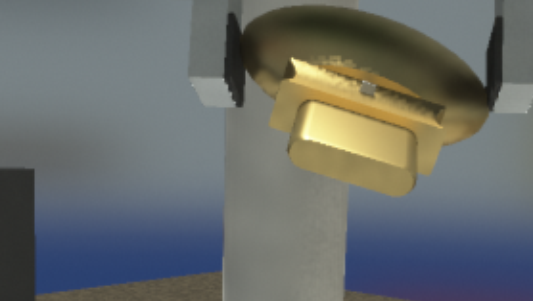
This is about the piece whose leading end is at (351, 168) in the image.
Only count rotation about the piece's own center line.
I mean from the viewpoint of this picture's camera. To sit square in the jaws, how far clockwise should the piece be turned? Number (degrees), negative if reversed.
-17
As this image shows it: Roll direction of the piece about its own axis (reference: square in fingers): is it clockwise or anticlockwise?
Clockwise
